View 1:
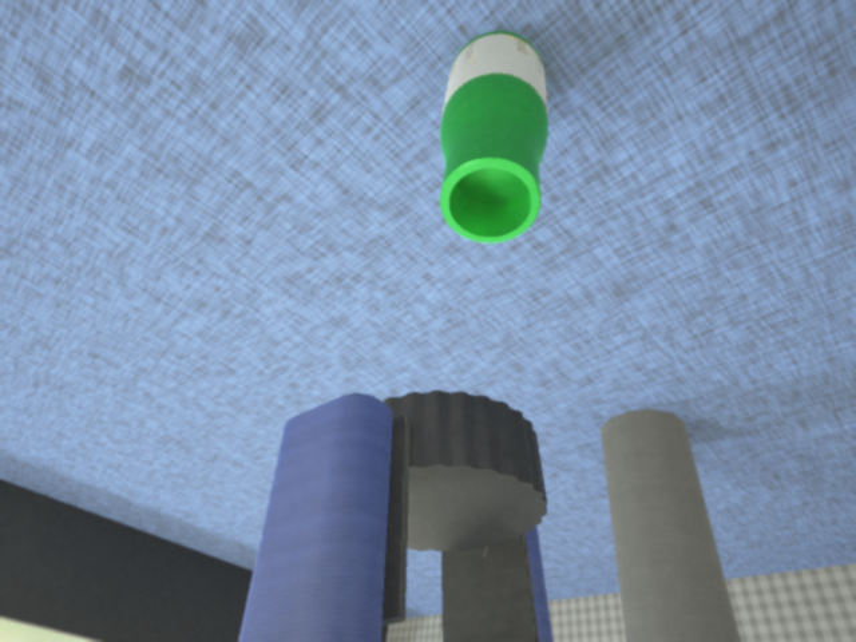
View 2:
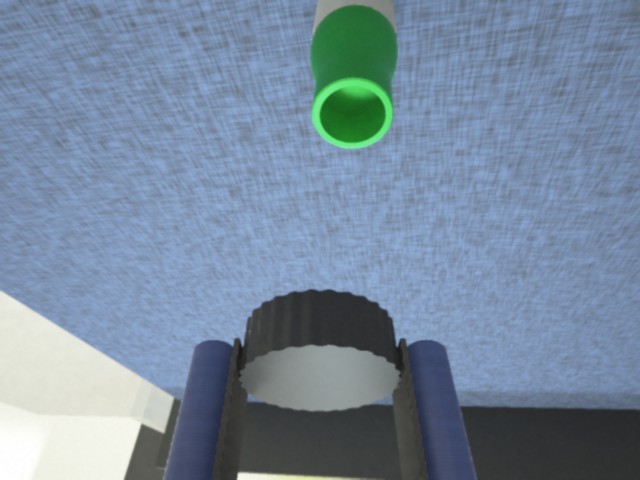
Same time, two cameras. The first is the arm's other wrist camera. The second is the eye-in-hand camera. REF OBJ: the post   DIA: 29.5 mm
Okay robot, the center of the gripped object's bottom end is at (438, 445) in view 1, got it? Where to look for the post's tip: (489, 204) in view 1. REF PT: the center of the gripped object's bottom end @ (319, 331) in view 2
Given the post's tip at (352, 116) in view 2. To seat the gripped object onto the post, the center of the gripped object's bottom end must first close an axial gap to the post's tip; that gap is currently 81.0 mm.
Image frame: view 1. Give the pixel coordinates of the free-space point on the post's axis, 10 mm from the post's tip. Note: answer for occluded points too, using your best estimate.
(488, 225)
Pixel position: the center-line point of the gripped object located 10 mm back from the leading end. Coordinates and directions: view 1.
(439, 498)
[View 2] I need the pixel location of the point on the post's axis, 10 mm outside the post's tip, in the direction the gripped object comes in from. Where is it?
(351, 134)
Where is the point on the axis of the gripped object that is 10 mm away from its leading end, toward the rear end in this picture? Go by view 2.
(319, 370)
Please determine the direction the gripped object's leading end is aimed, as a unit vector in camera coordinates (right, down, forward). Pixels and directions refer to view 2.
[0.00, -0.74, 0.67]
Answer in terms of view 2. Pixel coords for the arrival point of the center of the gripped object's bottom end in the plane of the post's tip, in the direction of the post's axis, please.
(333, 125)
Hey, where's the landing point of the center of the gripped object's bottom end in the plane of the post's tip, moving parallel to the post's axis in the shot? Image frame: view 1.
(466, 193)
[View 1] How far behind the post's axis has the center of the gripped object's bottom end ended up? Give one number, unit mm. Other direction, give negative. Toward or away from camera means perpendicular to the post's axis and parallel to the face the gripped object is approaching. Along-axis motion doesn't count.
-3.2
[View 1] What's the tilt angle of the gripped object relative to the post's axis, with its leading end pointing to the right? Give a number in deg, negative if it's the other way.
-6
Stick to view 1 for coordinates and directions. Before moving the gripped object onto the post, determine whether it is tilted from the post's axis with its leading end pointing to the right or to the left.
Left
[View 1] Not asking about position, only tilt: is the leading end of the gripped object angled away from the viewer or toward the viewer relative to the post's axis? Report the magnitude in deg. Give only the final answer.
0°
